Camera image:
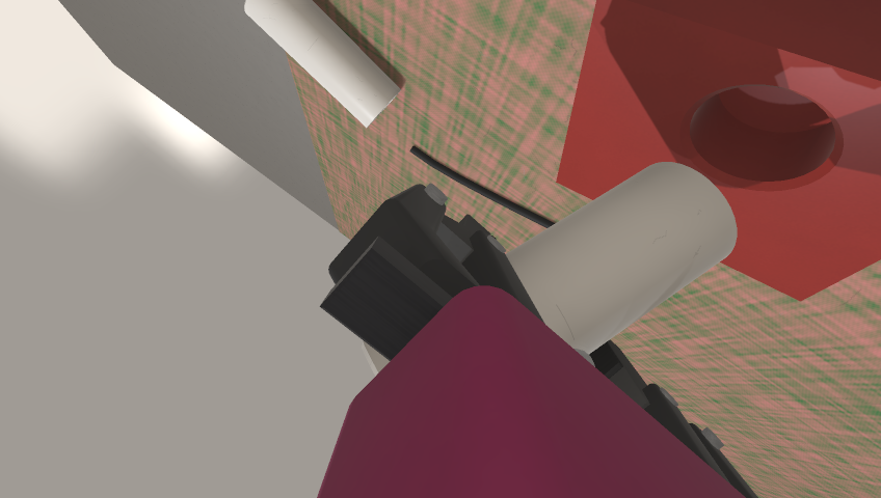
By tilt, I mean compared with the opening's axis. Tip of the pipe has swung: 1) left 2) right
2

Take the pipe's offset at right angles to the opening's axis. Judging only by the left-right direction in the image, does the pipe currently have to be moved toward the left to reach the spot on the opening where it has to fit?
No

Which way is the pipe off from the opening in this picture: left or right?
left

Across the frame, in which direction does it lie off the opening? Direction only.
left

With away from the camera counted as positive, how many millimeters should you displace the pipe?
-9.7 mm

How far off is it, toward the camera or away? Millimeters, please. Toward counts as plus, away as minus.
-9.7 mm

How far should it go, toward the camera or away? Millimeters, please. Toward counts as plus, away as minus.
+9.7 mm

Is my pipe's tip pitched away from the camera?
Yes.

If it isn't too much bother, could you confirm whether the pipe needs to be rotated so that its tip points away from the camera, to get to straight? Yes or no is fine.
No
